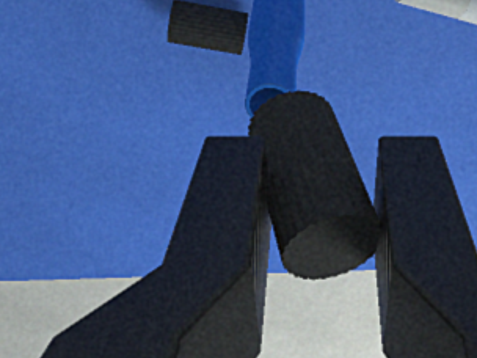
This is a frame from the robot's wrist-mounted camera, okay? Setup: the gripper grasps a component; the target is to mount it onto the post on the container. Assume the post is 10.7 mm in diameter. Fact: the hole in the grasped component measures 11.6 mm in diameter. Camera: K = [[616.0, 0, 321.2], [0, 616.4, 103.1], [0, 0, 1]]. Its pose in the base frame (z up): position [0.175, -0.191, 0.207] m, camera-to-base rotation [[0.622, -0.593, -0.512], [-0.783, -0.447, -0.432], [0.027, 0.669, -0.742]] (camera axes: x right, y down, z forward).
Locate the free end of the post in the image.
x=270, y=105

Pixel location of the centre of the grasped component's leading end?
x=291, y=124

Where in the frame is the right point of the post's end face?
x=295, y=106

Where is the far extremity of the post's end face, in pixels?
x=269, y=125

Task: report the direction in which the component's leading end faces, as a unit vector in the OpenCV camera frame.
[-0.27, -0.66, 0.71]

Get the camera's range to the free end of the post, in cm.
12.9 cm

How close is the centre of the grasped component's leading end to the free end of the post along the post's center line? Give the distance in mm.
12 mm

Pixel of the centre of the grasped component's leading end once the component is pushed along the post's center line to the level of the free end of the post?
x=292, y=90

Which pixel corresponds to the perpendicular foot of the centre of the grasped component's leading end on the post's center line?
x=267, y=139

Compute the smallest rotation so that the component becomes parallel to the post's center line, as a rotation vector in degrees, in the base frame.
[-17, -2, 2]

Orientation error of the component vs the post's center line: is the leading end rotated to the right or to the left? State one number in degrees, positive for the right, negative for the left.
-15

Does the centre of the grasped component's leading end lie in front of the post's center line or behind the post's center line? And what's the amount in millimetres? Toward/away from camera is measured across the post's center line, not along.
4 mm in front

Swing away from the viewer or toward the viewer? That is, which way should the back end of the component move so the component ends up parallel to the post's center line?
toward

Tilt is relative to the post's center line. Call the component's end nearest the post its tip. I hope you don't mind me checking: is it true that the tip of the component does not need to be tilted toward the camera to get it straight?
Yes

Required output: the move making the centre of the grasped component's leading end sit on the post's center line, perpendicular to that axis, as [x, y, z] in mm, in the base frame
[-5.7, 1.6, 0.5]

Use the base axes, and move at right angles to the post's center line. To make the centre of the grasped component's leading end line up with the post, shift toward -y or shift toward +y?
+y

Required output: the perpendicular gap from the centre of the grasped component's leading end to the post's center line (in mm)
6
